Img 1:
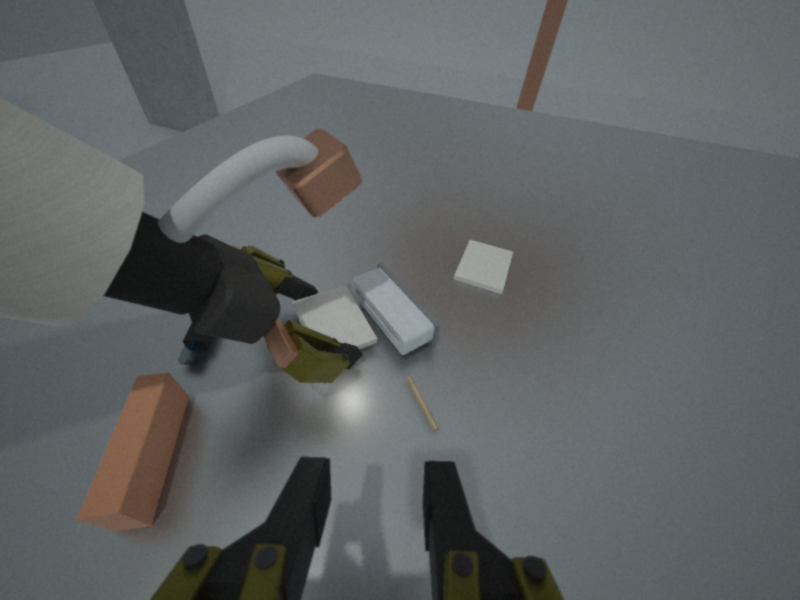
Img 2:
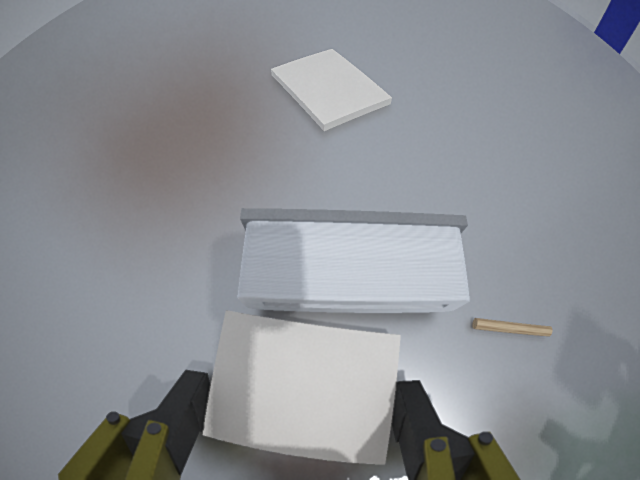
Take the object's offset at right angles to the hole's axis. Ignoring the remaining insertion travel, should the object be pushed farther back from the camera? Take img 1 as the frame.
No.

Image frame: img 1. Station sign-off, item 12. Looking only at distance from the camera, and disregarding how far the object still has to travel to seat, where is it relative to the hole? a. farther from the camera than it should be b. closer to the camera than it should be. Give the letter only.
a

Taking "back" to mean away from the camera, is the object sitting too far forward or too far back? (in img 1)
too far back

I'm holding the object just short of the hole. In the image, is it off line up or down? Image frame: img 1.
up

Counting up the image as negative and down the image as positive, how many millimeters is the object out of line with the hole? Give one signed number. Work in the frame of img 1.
-7.2 mm

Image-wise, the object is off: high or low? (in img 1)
High

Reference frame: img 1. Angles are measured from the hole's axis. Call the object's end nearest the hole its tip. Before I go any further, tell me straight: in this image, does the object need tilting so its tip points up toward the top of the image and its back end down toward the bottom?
Yes

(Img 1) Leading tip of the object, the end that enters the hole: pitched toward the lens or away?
Toward the lens

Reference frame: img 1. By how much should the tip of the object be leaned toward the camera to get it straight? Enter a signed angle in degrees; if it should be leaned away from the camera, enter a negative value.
-4°
